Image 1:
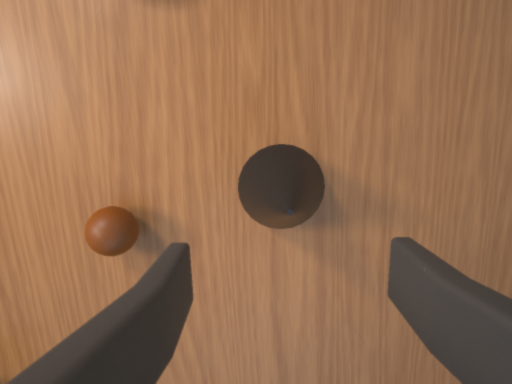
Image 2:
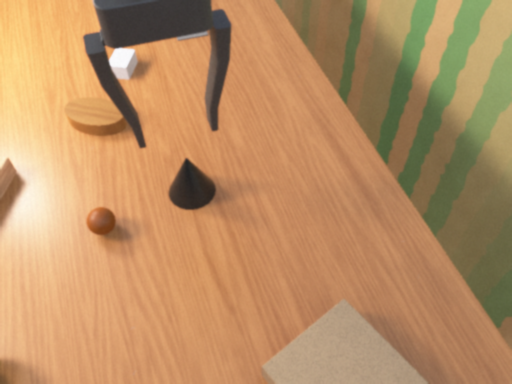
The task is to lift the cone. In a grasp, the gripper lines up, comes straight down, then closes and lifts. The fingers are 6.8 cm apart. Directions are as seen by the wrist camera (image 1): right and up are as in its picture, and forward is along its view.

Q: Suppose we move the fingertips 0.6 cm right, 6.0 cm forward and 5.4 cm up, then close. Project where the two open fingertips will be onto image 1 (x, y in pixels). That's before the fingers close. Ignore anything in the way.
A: (225, 144) and (354, 140)

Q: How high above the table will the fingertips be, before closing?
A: 3.9 cm

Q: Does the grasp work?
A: No.

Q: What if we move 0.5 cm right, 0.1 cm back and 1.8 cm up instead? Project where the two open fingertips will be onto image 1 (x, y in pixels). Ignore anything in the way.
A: (204, 222) and (403, 217)

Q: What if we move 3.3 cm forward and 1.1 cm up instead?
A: (206, 229) and (358, 226)

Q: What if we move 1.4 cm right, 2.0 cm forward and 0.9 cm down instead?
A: (235, 282) and (403, 278)
